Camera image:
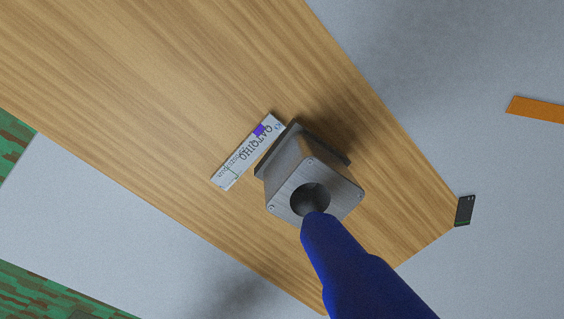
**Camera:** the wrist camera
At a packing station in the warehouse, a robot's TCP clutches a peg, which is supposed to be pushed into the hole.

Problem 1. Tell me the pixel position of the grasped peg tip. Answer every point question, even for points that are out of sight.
(312,221)
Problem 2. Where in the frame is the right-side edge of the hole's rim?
(330,193)
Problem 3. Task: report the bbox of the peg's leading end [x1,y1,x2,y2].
[302, 211, 323, 231]
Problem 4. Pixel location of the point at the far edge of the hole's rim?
(315,216)
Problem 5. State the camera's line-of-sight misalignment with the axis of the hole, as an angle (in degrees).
36°
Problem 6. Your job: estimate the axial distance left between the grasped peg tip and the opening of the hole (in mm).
24.3 mm
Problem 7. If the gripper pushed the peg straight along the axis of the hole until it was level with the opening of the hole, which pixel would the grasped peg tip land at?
(306,203)
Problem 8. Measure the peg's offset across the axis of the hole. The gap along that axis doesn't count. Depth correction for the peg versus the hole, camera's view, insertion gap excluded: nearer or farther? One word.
nearer
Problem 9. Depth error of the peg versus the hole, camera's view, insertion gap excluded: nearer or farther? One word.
farther
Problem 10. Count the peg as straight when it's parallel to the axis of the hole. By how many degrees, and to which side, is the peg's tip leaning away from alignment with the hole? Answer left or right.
9 degrees, left
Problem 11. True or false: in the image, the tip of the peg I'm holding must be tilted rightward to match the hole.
True
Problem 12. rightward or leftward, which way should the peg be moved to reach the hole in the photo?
rightward
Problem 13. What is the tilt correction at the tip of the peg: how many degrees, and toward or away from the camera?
9° toward the camera
